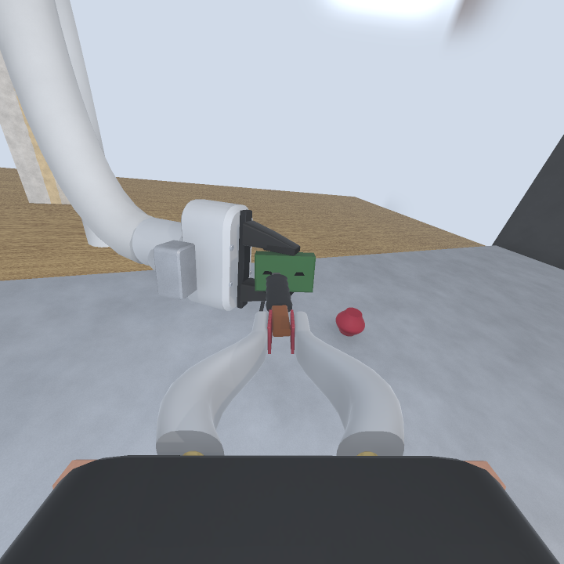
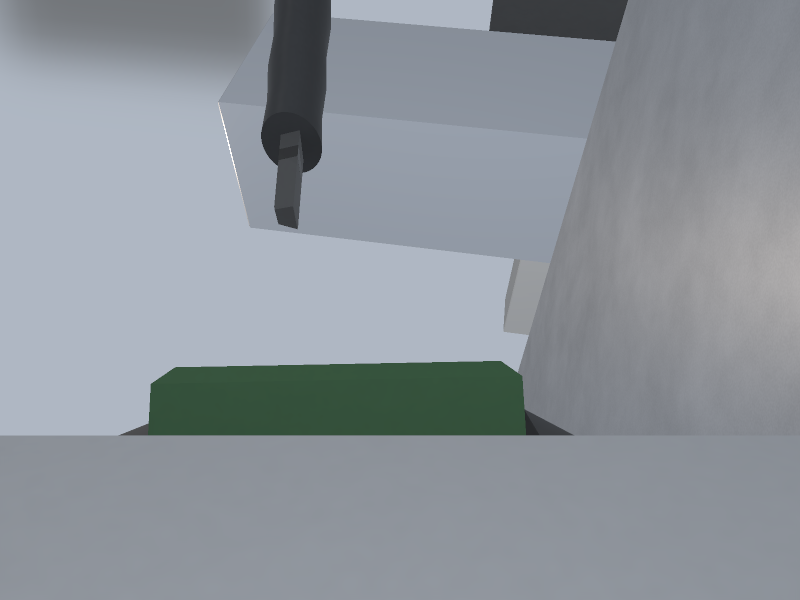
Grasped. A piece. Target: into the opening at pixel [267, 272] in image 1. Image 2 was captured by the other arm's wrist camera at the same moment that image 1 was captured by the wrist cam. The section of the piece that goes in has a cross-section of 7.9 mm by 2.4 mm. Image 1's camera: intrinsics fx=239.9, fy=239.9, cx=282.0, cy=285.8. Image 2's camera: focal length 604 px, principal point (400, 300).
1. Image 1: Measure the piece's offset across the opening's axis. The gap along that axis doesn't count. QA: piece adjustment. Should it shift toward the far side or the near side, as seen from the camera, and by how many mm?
Far side, 7 mm

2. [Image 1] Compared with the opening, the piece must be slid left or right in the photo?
Left

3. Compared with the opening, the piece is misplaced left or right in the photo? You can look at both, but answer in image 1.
Right

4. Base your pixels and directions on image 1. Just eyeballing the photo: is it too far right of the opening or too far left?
It's too far right.

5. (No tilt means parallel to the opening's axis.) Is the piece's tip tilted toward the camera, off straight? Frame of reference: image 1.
Yes.

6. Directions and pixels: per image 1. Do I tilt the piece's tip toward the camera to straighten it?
No.

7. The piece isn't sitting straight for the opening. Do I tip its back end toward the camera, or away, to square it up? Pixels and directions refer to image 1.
Toward

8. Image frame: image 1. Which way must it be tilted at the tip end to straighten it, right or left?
right

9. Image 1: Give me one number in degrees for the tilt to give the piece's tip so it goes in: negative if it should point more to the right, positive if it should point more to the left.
-4°

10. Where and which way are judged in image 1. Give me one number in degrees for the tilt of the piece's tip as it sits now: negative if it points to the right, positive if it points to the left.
+4°
